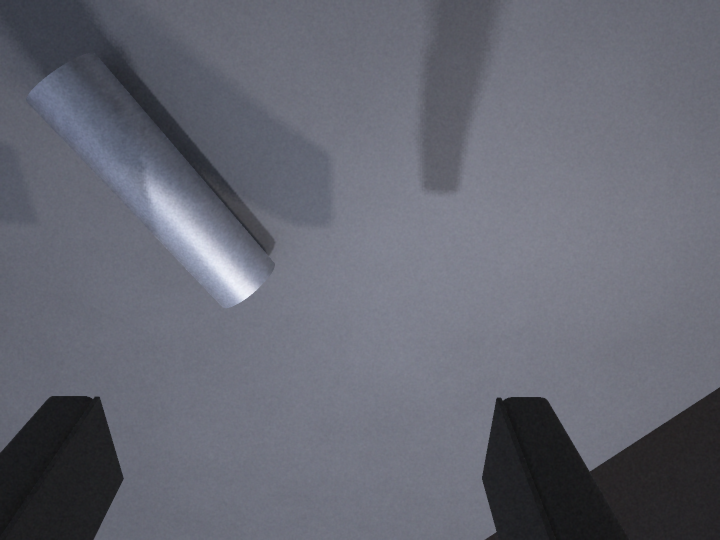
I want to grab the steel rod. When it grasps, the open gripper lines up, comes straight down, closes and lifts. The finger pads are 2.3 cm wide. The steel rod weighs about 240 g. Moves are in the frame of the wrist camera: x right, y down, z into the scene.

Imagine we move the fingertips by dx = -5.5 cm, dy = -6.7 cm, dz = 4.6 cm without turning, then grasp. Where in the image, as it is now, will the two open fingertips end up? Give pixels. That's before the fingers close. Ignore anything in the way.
[6, 159] and [266, 162]

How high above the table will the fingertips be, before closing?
1.0 cm

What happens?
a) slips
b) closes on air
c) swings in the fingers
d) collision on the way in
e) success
e
